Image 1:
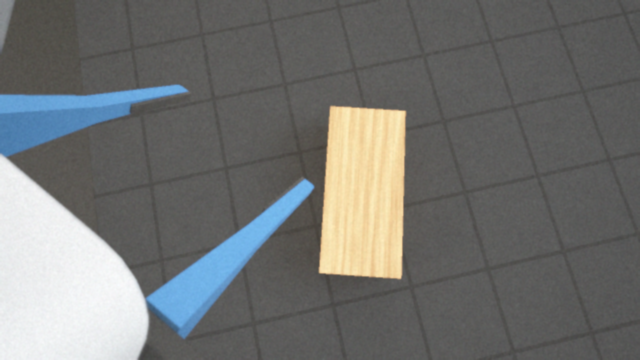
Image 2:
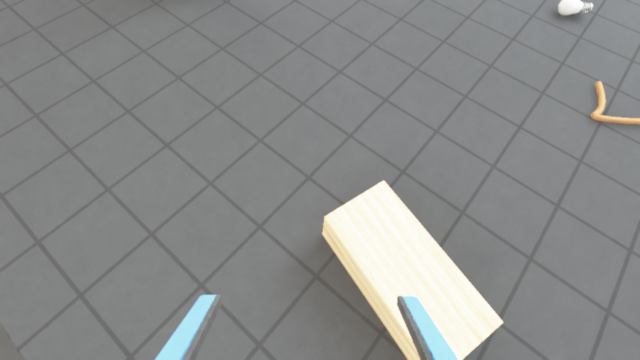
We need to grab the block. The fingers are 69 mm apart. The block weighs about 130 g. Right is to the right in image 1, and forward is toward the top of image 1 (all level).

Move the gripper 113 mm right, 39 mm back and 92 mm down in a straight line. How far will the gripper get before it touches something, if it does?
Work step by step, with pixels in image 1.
Path of the gripper's tip: (244, 137) to (426, 228)
Height above the table: 102 mm to 10 mm
After 105 mm, a finger hits the block at (339, 177).
Answer: About 105 mm
